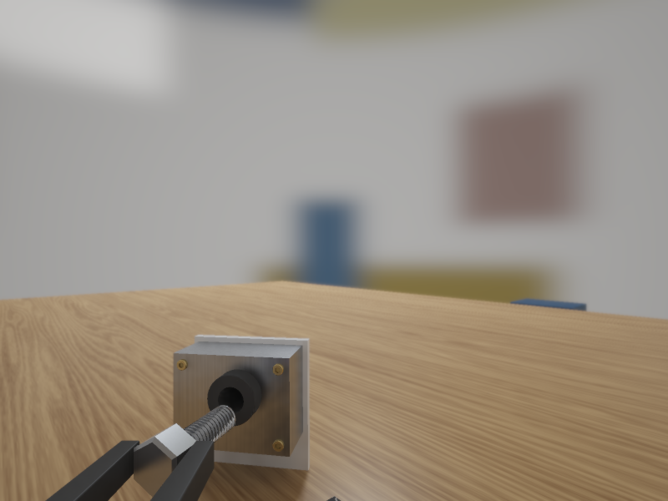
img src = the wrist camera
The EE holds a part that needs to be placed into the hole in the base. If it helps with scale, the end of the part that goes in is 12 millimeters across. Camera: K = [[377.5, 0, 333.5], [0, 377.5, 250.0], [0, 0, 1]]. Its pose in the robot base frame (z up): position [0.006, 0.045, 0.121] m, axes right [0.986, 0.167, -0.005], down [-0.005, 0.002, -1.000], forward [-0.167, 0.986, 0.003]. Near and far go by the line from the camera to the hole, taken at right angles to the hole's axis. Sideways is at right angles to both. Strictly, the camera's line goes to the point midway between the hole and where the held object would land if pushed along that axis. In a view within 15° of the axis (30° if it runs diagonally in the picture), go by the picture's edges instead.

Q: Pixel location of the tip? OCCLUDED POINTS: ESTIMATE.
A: (225, 417)

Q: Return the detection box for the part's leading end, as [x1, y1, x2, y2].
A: [214, 404, 236, 430]

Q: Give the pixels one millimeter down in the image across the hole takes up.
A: 2.1

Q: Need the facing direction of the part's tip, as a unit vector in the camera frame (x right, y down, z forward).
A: [0.31, 0.00, 0.95]

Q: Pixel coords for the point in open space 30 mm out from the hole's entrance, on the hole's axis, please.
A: (197, 430)

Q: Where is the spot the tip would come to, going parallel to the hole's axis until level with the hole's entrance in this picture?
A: (233, 409)

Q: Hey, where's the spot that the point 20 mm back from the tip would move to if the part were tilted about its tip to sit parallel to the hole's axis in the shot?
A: (202, 439)

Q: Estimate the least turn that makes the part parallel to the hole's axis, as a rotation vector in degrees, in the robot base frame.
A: [0, 0, 8]

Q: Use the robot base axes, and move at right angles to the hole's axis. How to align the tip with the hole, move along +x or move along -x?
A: -x

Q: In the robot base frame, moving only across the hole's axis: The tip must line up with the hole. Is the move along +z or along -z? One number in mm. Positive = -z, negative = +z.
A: -4.1

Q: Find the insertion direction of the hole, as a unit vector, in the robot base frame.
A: [0.00, 1.00, 0.00]

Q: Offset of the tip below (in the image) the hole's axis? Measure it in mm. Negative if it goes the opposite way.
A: 3.9

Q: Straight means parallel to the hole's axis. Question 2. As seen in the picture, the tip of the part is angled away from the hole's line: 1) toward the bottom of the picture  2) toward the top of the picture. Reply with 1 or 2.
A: 1

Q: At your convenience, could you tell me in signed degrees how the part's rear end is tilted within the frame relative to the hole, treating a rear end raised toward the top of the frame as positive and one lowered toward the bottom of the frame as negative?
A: +6°

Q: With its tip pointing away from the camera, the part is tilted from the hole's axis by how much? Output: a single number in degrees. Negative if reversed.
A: -6

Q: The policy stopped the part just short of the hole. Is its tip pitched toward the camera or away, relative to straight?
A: Its tip is pitched toward the camera.
